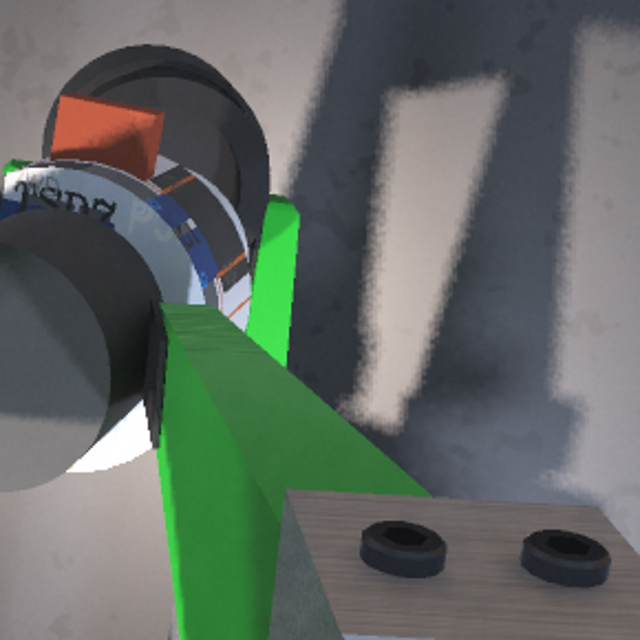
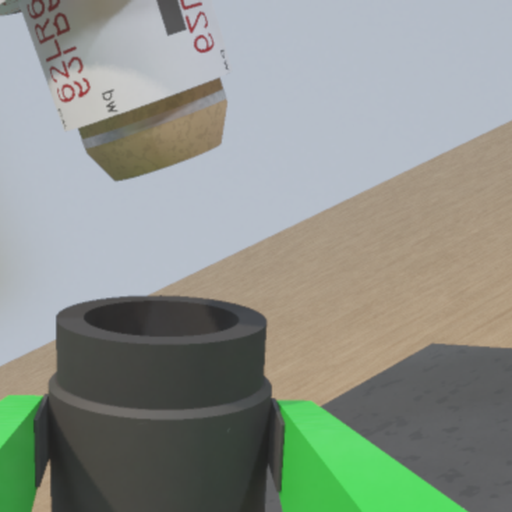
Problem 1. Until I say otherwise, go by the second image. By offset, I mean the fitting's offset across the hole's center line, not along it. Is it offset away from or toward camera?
Toward
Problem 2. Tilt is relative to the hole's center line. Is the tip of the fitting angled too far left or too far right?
Too far right
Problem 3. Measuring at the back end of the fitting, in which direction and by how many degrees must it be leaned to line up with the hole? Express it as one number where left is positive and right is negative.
-20°
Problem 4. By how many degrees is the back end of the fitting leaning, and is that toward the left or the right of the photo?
20°, toward the left.
